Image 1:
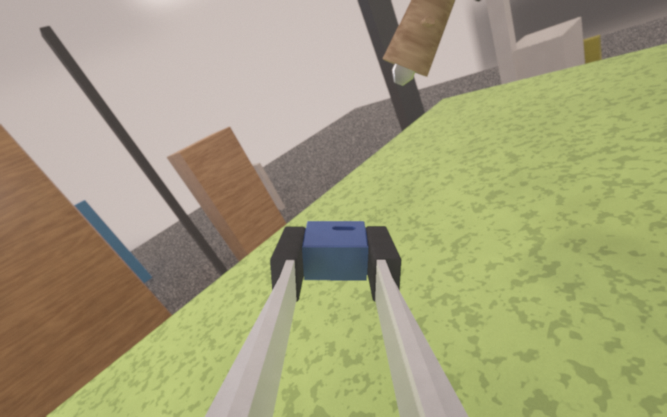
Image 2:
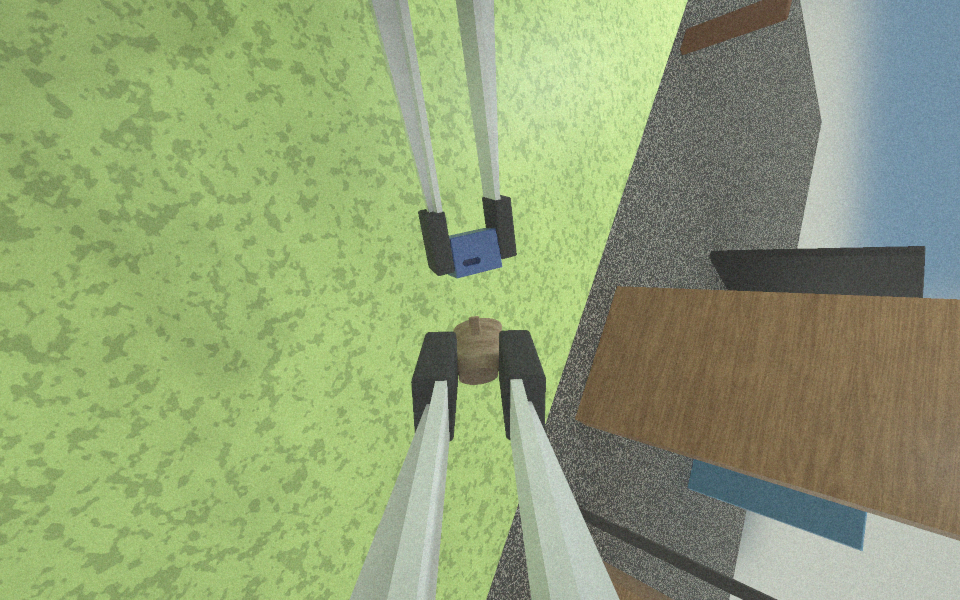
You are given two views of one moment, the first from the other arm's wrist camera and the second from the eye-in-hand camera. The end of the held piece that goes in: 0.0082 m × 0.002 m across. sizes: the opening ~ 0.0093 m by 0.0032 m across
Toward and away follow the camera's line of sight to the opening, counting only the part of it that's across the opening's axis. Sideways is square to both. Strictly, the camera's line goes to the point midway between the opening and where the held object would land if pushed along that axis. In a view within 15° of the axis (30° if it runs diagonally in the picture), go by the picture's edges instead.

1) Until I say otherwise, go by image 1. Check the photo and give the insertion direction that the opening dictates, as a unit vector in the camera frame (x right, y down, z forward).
[0.01, 0.90, 0.45]
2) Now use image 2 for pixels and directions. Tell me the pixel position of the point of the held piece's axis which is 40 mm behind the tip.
[478, 370]
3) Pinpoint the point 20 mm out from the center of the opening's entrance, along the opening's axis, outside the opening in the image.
[486, 265]
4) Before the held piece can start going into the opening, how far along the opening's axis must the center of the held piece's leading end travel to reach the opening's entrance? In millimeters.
53 mm
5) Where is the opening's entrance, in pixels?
[471, 261]
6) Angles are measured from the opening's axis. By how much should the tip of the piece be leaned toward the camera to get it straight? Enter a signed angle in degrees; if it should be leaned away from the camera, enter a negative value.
16°
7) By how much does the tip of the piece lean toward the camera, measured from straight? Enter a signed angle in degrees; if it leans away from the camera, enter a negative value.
-16°
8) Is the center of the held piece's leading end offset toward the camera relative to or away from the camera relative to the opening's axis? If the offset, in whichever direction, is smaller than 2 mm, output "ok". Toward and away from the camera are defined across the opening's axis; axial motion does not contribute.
Toward
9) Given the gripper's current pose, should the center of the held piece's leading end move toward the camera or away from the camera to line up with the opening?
Away
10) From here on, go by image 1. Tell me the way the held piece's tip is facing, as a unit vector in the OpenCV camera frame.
[-0.34, 0.85, 0.39]
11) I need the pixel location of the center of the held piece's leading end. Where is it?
[398, 83]
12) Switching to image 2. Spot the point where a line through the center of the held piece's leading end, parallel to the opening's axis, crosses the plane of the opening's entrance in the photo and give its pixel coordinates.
[439, 299]
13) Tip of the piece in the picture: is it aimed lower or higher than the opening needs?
higher
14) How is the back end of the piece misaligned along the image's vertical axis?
Tilted down
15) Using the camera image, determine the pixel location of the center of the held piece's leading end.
[477, 323]
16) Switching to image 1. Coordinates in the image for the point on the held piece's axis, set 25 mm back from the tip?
[430, 8]
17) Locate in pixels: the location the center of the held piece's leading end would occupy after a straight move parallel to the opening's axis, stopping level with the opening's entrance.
[388, 212]
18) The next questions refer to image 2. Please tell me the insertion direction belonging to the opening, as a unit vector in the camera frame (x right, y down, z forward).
[-0.35, -0.17, 0.92]
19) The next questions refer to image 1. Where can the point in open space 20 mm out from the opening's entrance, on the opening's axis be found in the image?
[344, 181]
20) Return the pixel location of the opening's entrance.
[344, 227]
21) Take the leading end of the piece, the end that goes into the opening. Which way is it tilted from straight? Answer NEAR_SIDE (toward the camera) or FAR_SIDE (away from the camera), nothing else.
NEAR_SIDE
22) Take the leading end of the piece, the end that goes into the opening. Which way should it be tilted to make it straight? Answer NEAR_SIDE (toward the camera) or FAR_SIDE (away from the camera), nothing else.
FAR_SIDE
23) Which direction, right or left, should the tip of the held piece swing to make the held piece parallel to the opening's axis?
Right
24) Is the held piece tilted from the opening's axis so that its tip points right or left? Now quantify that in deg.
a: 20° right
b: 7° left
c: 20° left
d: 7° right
c
